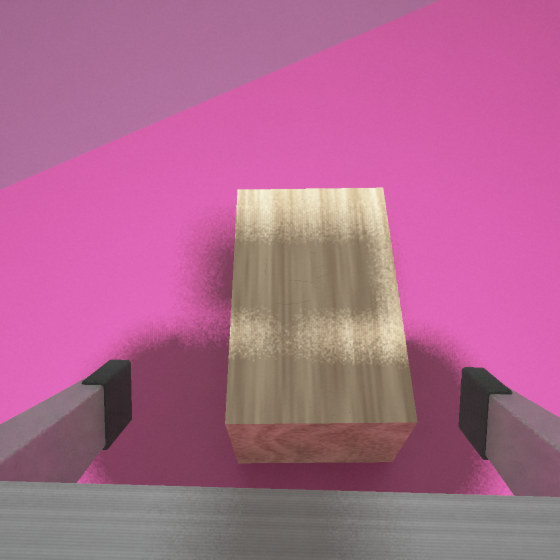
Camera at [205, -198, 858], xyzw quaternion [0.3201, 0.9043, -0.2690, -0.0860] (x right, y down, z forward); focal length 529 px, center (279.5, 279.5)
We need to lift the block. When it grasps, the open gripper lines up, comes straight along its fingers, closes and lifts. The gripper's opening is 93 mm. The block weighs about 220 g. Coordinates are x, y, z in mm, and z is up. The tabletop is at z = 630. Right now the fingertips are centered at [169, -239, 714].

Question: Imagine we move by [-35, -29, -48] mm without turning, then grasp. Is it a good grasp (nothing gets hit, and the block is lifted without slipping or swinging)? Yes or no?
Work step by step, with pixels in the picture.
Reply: Open fingertips: [200, 328] and [430, 332]
Their height above the table: 37 mm
Way in: clear.
The fingers overlap it by 28 mm from their tips.
Width at the pads: 65 mm
Once gripped, the pads press on it head-on.
Weight: about 220 g
Center of mass: [312, 321]
The pads can hold that.
Answer: Yes
